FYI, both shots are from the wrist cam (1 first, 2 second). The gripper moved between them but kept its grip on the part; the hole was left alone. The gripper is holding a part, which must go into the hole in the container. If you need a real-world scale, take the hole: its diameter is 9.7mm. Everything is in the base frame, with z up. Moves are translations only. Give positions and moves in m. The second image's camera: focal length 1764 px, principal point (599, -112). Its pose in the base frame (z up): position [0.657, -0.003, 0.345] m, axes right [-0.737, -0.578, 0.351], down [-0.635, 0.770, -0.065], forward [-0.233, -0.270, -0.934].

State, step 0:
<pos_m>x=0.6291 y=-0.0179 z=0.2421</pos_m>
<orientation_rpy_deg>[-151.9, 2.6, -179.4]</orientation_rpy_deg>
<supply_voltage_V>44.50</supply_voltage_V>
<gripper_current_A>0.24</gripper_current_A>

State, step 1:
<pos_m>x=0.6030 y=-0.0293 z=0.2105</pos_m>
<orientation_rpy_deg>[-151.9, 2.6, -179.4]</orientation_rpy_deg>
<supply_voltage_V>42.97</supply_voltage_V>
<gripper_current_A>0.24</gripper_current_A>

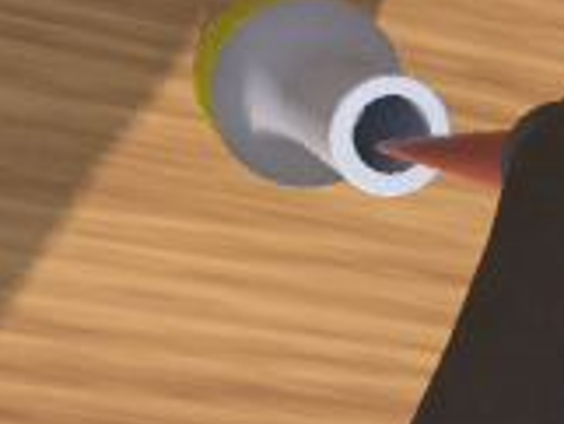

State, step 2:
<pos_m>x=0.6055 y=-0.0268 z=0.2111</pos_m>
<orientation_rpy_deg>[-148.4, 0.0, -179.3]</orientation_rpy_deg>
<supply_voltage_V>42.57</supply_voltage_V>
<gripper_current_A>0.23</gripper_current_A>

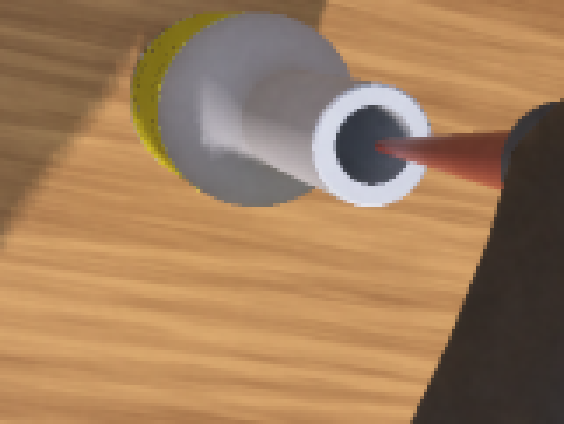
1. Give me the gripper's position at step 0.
x=0.6291 y=-0.0179 z=0.2421

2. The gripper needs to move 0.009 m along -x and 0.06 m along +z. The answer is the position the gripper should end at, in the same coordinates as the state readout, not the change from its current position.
x=0.5965 y=-0.0268 z=0.2711

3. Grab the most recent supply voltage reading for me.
42.57 V

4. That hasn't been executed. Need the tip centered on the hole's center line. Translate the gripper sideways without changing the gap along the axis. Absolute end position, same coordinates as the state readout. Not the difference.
x=0.6048 y=-0.0269 z=0.2111
